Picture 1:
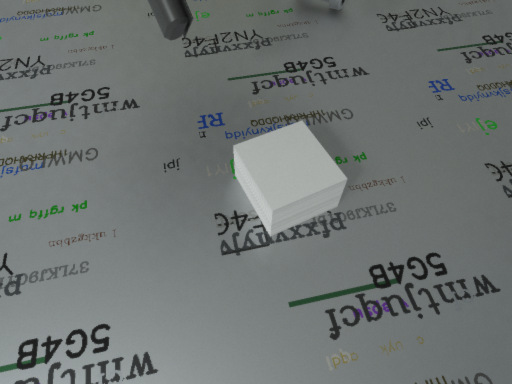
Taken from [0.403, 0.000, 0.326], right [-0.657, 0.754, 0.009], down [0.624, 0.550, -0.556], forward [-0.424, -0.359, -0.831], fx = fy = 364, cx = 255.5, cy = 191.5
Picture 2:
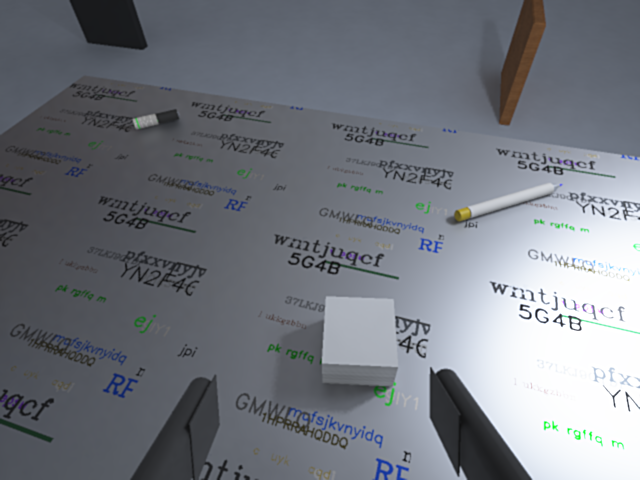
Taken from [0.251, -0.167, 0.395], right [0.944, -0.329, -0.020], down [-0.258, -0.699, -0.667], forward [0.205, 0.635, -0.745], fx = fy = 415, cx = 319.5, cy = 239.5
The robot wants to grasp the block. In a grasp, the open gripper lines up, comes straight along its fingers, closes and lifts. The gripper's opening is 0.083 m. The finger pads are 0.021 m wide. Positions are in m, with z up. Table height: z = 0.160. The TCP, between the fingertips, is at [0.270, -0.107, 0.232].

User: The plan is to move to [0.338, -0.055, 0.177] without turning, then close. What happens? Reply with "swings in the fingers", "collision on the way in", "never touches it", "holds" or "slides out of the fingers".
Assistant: collision on the way in

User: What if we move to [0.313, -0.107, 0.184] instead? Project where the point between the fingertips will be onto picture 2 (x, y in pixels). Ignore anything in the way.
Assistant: [405, 405]

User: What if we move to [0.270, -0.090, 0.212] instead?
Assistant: [312, 378]

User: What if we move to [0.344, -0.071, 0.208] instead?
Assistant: [434, 303]

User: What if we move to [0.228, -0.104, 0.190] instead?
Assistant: [235, 459]
